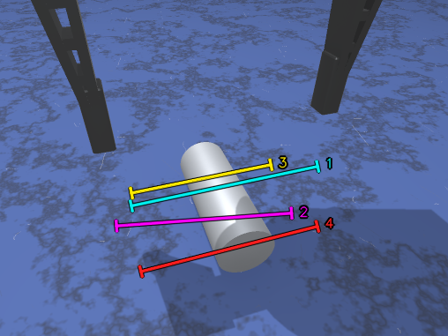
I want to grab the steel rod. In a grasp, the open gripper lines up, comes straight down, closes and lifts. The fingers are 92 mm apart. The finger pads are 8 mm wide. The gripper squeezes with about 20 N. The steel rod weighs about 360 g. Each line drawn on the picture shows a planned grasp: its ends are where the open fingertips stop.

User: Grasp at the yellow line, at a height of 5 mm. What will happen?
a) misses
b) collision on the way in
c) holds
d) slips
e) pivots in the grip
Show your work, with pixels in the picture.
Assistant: Open fingertips: [131, 193] and [270, 164]
Way in: clear.
The fingers overlap it by 23 mm from their tips.
Width at the pads: 27 mm
Once gripped, the pads press on it head-on.
Weight: about 360 g
Center of mass: [221, 200], 32 mm horizontally from the middle of where it's gripped
The pads can hold that.
Answer: c
